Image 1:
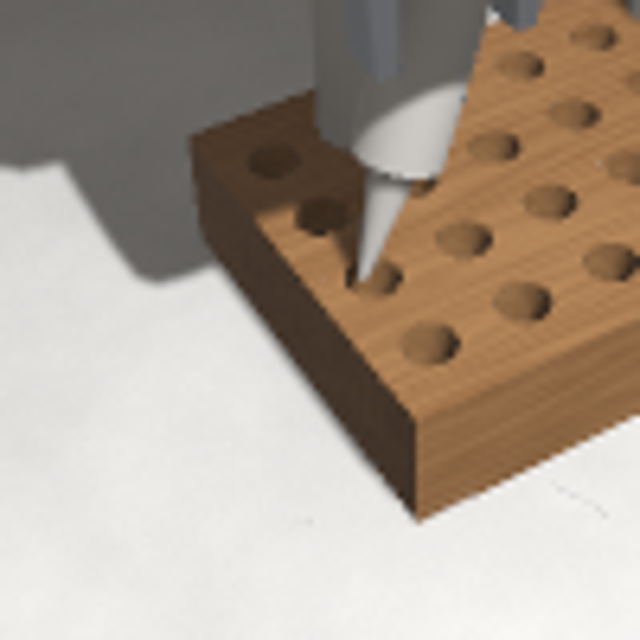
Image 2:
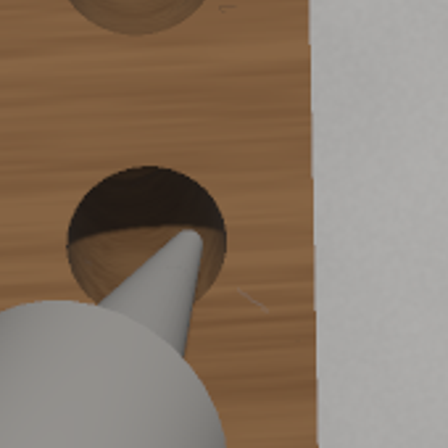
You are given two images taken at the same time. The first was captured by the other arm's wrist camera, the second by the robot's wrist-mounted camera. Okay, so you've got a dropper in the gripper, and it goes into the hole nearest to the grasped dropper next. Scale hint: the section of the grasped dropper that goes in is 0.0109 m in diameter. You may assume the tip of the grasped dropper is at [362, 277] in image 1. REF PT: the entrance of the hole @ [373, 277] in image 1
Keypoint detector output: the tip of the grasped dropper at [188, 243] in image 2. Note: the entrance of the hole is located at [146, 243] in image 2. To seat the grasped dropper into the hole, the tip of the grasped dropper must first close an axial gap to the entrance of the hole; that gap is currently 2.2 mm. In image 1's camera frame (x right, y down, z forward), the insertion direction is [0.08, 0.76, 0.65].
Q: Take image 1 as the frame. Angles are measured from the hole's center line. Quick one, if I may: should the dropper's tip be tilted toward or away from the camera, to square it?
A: Away
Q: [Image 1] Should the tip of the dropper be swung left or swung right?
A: It should be swung right.
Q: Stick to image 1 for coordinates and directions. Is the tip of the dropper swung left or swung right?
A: It's swung left.
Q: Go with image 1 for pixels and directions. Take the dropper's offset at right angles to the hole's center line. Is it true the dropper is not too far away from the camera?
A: Yes
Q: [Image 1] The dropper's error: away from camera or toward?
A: Toward the camera.
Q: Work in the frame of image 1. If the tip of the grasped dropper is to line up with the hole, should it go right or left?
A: Right
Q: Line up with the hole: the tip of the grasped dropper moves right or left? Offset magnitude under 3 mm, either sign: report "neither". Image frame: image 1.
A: neither
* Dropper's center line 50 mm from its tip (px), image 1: [422, 64]
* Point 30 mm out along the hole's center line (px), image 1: [368, 167]
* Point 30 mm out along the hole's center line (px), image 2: [181, 434]
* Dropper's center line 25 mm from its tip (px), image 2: [98, 405]
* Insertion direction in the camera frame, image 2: [-0.06, -0.15, 0.99]
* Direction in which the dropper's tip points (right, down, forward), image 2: [0.26, -0.17, 0.95]
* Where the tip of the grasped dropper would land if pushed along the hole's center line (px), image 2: [186, 232]
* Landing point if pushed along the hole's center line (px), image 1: [362, 285]
